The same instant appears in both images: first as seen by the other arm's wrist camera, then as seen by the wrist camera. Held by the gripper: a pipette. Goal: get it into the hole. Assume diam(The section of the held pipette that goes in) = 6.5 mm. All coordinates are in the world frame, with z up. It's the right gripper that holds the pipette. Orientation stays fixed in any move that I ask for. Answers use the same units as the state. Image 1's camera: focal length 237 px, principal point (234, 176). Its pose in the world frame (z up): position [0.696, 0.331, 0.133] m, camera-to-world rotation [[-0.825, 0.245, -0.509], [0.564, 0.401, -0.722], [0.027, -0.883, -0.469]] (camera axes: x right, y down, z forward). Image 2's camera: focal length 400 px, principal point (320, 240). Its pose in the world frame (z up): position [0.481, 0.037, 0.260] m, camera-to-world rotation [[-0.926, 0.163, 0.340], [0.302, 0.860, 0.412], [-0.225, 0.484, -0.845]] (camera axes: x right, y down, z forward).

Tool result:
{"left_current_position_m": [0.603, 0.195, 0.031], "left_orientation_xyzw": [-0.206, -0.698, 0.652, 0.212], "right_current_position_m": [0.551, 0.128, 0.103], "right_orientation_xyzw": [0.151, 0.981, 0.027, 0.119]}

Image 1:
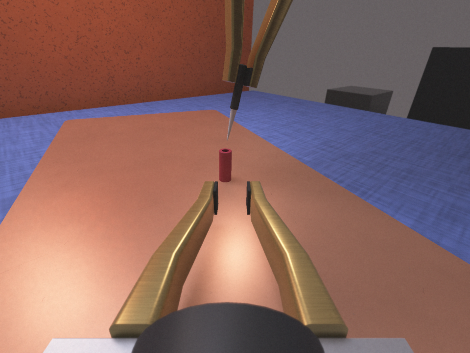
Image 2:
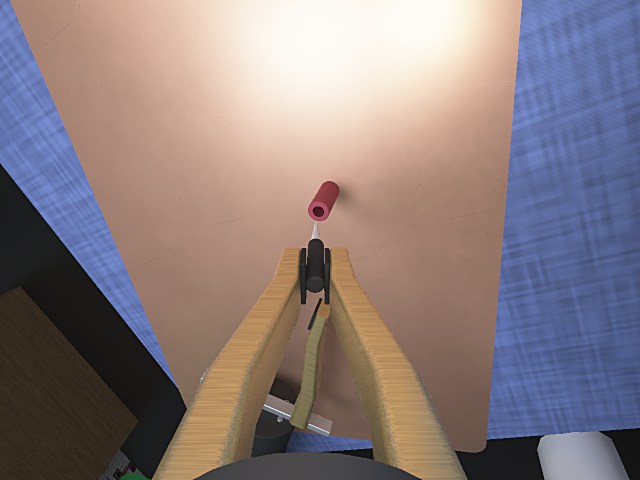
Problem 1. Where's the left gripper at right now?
[0.603, 0.195, 0.031]

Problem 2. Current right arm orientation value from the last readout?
[0.151, 0.981, 0.027, 0.119]

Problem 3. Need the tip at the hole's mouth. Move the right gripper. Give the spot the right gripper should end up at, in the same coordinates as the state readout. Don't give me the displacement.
[0.552, 0.126, 0.091]

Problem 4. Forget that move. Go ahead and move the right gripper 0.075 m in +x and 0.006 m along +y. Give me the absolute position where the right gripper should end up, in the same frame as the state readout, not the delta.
[0.626, 0.134, 0.103]
